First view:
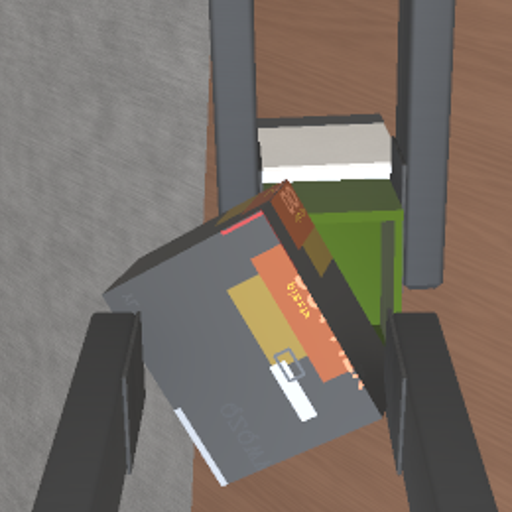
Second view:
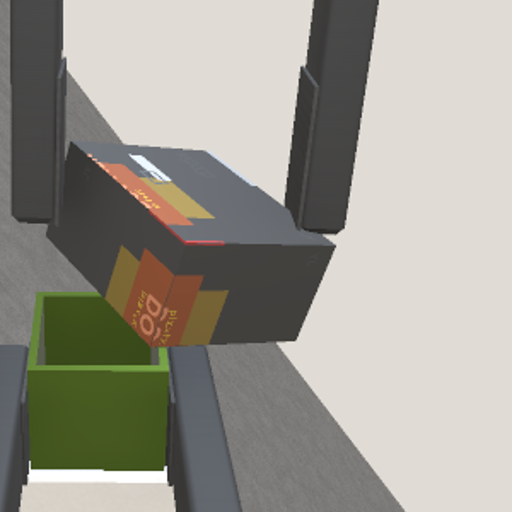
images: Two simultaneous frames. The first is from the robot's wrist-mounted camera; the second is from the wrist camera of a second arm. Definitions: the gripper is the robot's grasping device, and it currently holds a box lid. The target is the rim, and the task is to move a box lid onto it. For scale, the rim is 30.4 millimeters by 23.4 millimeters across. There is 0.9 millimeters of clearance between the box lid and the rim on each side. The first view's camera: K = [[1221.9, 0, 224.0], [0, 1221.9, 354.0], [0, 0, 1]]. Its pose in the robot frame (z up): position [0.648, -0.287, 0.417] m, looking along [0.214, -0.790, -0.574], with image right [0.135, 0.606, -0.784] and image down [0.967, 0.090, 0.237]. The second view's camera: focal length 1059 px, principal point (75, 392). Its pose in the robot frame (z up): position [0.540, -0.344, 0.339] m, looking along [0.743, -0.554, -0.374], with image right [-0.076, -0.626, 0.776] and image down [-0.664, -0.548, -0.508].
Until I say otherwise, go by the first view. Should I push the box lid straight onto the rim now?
Not yet. Swing the box lid's back end 14.9° right and 2.8° away from the camera, pivoting on its leading end. Roll it 29.4° clockwise, as seen from its back end. Move the box lid 11.6 mm right and 2.2 mm away from the camera. Then slide it straight on.
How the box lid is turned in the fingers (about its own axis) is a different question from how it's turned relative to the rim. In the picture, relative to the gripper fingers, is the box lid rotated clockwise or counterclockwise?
It's rotated counterclockwise.
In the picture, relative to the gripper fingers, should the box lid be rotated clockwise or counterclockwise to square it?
It should be rotated clockwise.
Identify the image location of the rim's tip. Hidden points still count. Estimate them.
(334, 297)
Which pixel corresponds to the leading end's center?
(267, 313)
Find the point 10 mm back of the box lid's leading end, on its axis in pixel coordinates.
(253, 336)
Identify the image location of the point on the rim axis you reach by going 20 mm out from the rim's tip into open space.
(344, 342)
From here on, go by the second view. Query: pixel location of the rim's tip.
(98, 328)
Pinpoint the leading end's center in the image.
(166, 288)
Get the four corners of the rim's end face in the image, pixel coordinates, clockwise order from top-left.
(36, 291), (160, 292), (169, 370), (27, 370)
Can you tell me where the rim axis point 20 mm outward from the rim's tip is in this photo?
(98, 222)
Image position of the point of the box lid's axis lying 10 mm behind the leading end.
(184, 236)
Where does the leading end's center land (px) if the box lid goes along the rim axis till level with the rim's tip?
(165, 330)
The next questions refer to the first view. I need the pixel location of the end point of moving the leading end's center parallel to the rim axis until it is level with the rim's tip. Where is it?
(266, 296)
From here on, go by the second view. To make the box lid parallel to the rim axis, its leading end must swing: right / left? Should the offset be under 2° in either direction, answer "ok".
right
